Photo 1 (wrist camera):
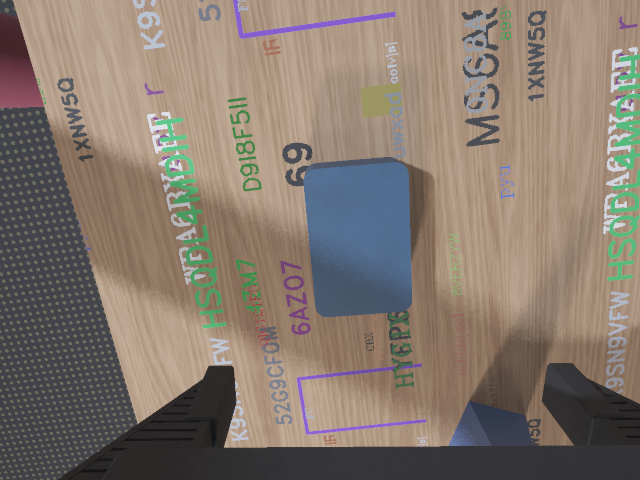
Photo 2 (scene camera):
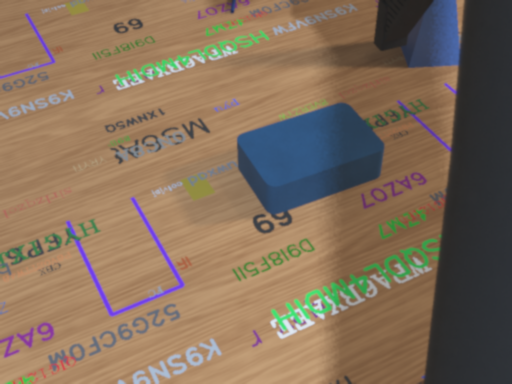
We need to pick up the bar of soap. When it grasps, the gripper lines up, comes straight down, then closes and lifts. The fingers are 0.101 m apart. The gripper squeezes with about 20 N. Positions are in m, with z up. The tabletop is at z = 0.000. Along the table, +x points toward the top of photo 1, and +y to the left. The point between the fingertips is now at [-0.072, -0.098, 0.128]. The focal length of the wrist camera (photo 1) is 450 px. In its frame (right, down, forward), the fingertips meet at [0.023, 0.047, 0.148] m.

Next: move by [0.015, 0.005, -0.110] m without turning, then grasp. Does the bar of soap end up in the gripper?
Yes

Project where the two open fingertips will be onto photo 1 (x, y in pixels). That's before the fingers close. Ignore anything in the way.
[261, 243] and [444, 241]

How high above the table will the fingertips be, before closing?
0.019 m
